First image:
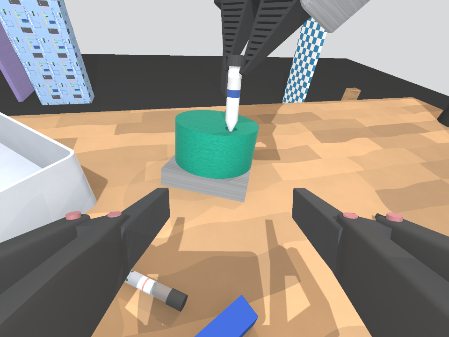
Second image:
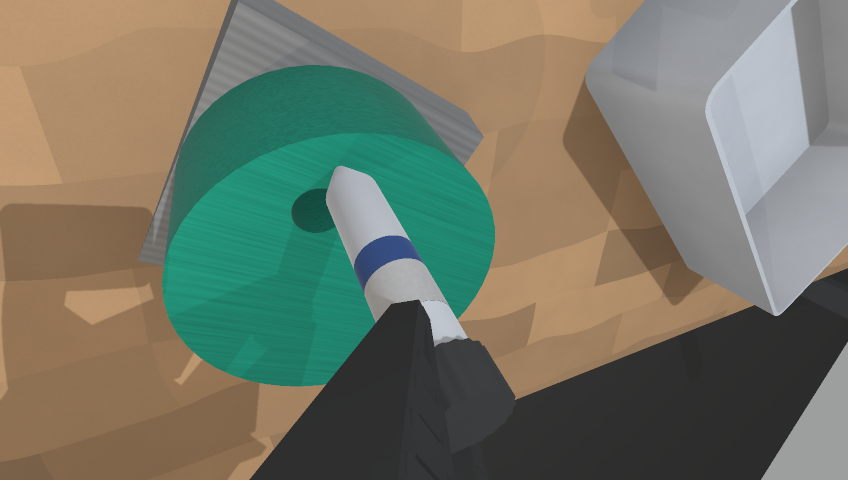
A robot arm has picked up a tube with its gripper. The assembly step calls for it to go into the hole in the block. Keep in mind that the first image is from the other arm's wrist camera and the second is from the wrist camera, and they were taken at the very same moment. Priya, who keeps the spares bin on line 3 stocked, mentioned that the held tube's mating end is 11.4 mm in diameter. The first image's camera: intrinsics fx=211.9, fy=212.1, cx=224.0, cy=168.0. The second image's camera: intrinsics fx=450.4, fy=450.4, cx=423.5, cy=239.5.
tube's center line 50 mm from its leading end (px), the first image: [235, 73]
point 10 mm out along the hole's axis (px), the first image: [232, 119]
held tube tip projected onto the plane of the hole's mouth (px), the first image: [230, 132]
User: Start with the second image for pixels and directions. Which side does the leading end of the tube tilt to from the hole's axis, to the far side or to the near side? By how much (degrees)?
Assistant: near side, 2 degrees
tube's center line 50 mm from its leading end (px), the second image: [425, 340]
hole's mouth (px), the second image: [318, 211]
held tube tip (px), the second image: [340, 171]
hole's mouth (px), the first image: [231, 128]
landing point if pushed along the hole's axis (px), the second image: [338, 167]
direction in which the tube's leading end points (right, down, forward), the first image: [-0.06, 0.88, 0.48]
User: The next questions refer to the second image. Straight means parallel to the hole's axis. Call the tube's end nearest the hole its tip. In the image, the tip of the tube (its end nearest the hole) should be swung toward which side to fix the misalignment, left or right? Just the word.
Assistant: right
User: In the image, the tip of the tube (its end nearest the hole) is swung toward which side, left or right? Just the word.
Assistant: left
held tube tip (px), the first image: [230, 131]
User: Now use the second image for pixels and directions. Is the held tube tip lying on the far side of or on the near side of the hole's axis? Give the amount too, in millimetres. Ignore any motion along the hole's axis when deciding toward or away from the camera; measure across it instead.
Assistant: near side, 9.8 mm
